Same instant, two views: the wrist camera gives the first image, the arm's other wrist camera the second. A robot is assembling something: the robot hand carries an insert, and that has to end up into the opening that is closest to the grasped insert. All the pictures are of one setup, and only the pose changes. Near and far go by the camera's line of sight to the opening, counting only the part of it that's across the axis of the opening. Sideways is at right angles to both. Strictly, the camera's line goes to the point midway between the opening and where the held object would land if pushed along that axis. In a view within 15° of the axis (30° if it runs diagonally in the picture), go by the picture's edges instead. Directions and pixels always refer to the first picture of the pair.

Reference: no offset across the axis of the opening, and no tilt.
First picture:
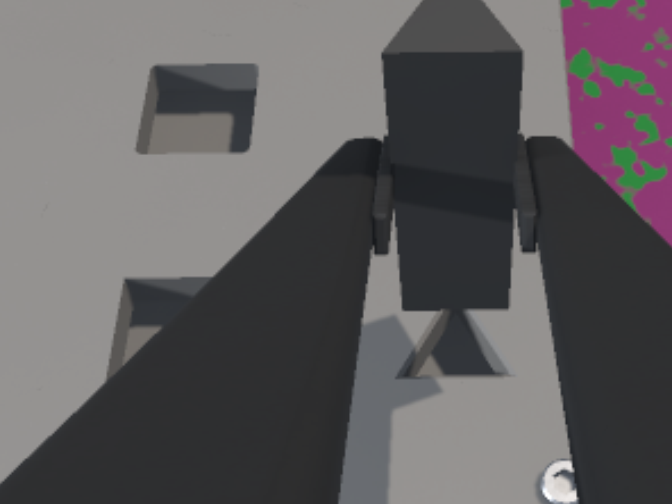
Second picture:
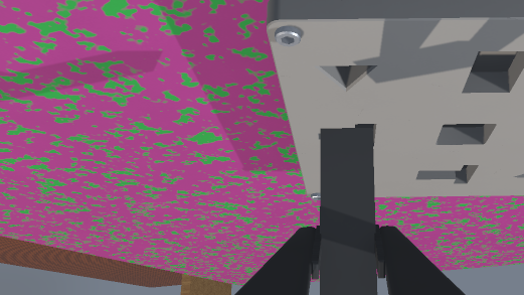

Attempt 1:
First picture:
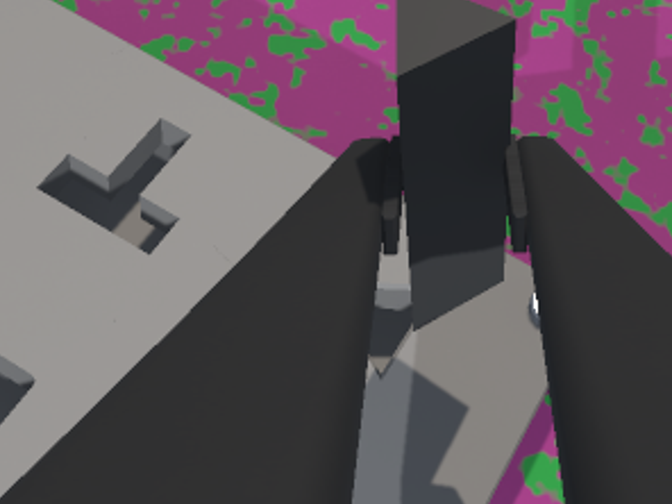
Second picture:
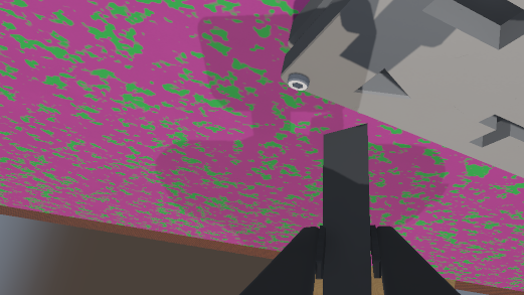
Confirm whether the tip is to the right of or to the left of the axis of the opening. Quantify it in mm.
7.4 mm right
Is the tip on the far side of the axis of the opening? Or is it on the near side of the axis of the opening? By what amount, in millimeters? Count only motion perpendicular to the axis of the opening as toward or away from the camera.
2.2 mm to the near side
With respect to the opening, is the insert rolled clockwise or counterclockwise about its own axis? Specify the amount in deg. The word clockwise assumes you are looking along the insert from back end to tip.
30° clockwise
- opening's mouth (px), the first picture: [381, 314]
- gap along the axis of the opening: 18.8 mm

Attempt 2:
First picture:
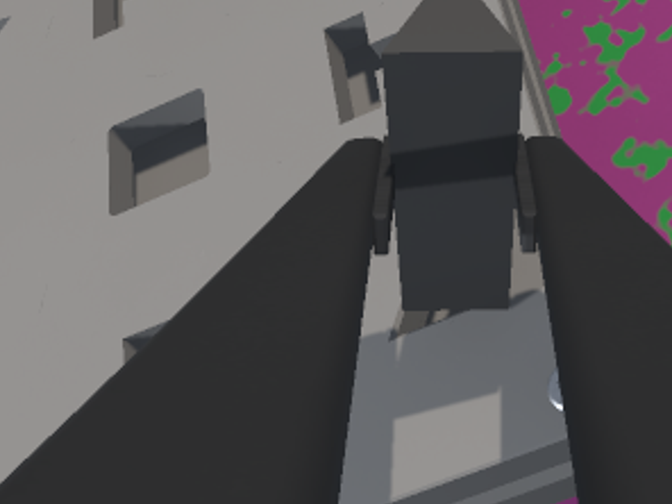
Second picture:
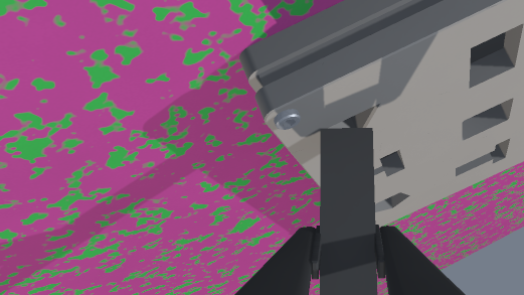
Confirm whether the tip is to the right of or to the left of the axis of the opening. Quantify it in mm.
1.9 mm right
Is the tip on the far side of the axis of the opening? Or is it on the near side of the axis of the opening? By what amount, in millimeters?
3.2 mm to the near side
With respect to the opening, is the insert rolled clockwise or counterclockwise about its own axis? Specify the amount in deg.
11° clockwise
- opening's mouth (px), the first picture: [439, 286]
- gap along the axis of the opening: 2.7 mm

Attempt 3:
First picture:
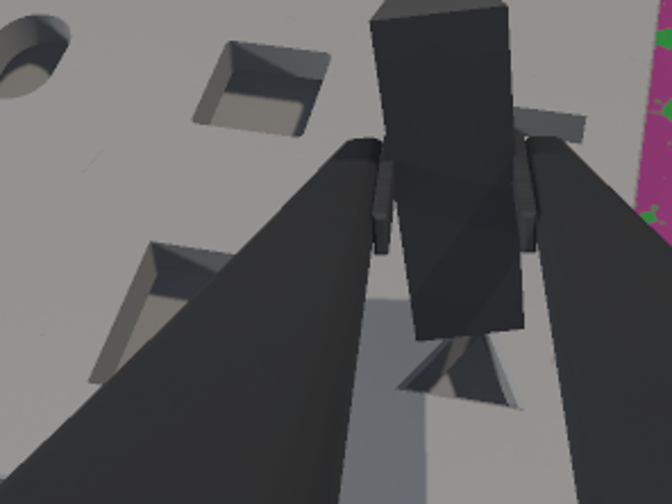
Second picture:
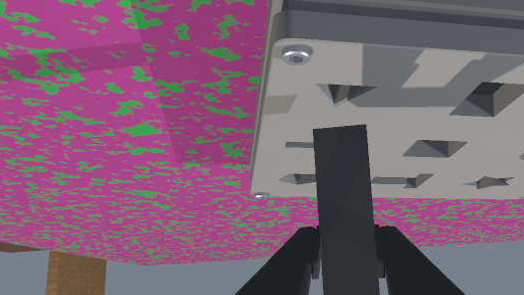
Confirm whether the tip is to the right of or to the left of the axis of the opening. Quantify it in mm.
0.3 mm right
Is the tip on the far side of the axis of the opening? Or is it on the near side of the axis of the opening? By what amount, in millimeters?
2.9 mm to the far side
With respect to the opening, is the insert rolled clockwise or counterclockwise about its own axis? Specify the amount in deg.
17° counterclockwise
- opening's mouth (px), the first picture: [467, 365]
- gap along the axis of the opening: 10.0 mm

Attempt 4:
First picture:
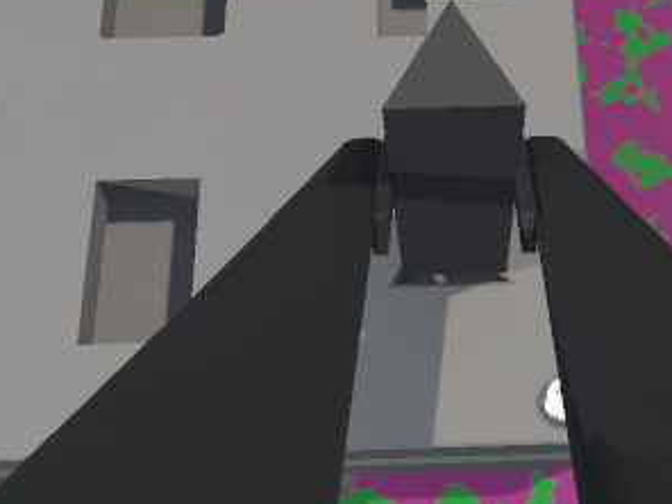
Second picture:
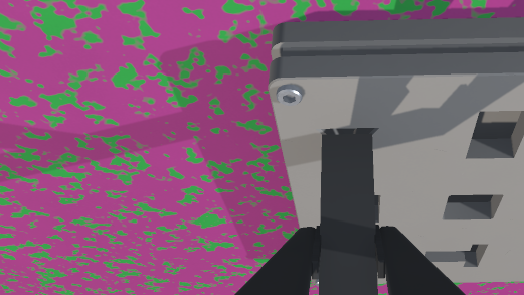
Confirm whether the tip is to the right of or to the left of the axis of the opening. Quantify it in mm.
0.2 mm right
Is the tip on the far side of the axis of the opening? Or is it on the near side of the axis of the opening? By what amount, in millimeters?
0.2 mm to the far side
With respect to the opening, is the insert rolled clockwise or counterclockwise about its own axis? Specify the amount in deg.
0°
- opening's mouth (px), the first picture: [452, 249]
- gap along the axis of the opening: 1.1 mm

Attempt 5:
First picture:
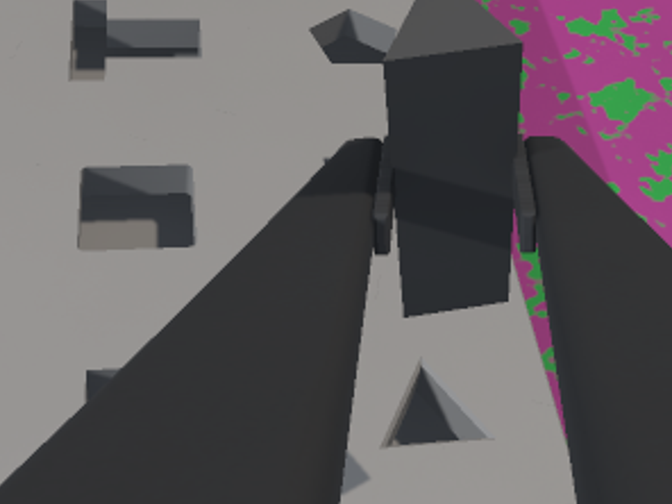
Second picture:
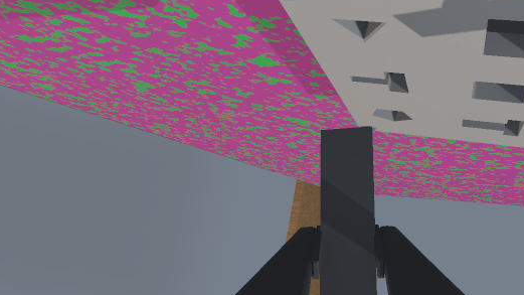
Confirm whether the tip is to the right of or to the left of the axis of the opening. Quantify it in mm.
2.1 mm left
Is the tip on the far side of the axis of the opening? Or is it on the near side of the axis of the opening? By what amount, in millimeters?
1.0 mm to the near side
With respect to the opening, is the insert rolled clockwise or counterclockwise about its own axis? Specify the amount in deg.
1° clockwise
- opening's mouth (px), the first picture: [432, 413]
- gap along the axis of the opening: 32.1 mm
